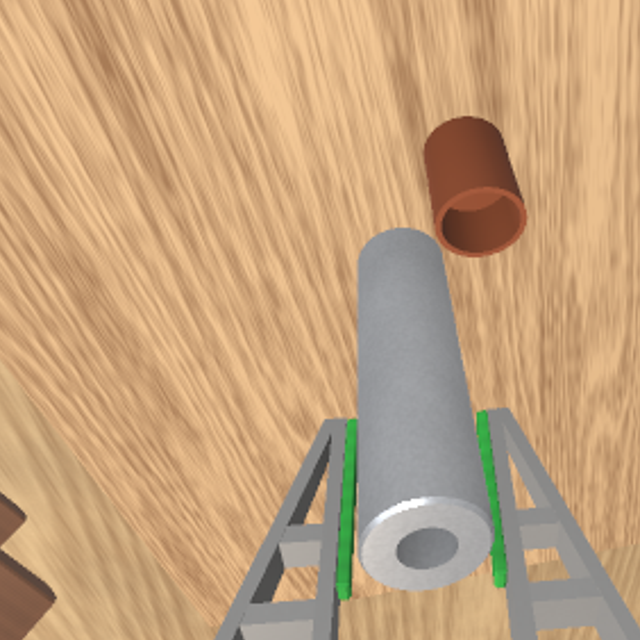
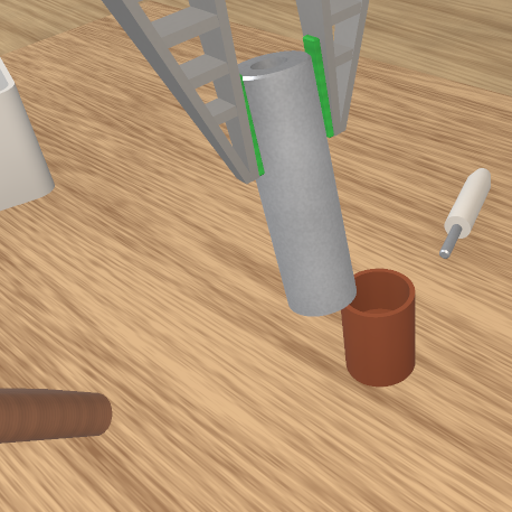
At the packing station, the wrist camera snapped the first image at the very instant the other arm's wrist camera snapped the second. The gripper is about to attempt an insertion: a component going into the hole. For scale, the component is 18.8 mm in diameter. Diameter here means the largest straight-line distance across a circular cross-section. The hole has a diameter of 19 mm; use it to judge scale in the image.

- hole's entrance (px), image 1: [481, 223]
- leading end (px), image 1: [400, 263]
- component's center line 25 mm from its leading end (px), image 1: [408, 347]
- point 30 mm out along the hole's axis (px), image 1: [505, 328]
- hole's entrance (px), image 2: [377, 291]
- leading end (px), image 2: [322, 296]
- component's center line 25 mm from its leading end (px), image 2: [303, 213]
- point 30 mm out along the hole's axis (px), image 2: [372, 204]
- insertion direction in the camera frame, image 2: [0.09, 0.75, 0.65]
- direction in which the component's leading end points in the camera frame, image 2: [0.19, 0.82, 0.54]
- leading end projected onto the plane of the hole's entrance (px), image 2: [325, 324]
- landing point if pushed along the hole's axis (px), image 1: [397, 230]
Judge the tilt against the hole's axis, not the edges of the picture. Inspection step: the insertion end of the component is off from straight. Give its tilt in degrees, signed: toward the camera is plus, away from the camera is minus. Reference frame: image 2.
7°
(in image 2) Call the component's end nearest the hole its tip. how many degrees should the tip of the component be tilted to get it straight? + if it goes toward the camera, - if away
-7°
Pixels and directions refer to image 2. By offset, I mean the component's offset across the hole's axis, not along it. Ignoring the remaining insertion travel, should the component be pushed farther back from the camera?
Yes.
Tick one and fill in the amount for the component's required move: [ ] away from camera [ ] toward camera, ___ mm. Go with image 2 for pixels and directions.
Away from camera, 12 mm
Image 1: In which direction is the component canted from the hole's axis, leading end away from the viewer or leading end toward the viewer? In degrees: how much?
9 degrees away
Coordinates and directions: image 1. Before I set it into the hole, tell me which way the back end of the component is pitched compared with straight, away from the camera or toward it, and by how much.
Toward the camera by 9°
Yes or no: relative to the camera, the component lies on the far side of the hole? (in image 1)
No
